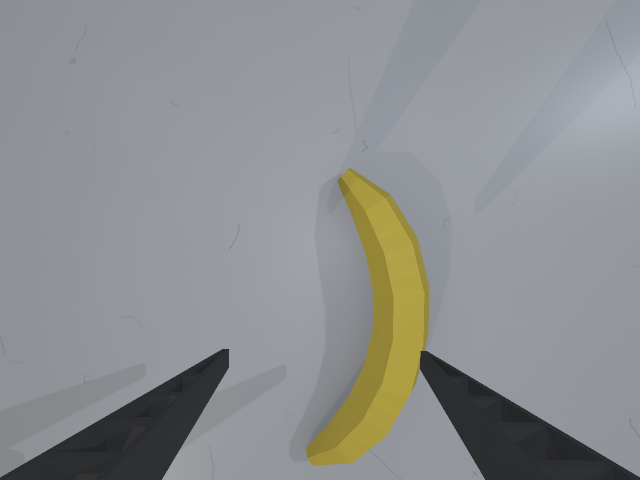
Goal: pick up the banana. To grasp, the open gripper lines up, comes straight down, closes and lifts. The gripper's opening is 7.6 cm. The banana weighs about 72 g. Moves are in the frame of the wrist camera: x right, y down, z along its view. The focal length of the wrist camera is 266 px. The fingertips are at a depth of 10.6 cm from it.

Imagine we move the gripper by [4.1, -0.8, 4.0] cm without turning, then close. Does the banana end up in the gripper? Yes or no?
Yes

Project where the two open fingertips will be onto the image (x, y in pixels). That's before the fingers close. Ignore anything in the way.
[328, 311] and [467, 312]

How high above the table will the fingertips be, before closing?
0.7 cm
